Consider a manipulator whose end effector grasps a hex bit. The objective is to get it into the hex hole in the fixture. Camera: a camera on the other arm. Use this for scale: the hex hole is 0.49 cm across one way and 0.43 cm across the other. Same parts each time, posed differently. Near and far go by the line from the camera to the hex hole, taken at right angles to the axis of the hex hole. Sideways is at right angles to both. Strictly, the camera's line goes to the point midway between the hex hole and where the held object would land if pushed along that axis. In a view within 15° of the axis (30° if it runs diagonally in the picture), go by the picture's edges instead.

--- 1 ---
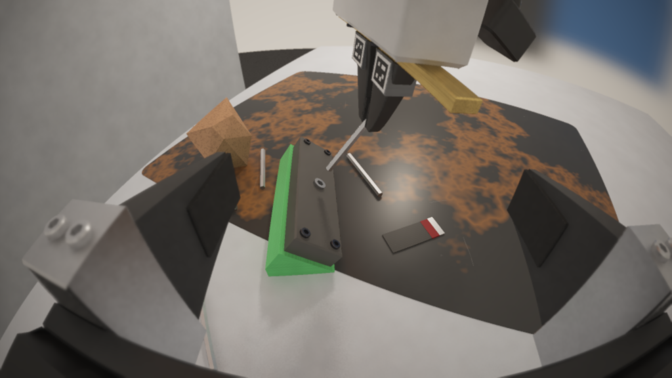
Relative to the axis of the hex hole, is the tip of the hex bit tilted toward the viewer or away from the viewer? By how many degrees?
0.0°

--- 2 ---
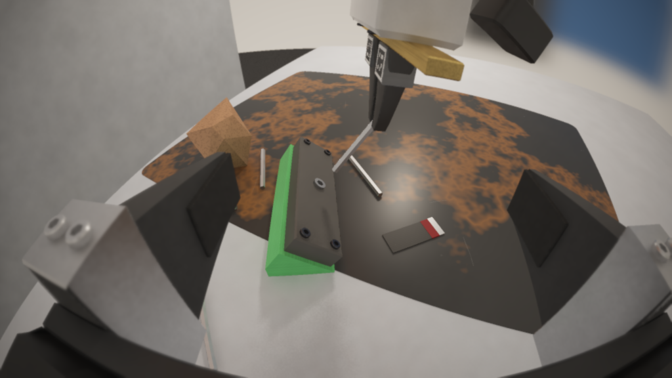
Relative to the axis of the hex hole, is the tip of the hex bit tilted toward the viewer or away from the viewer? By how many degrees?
Away, 0.1°
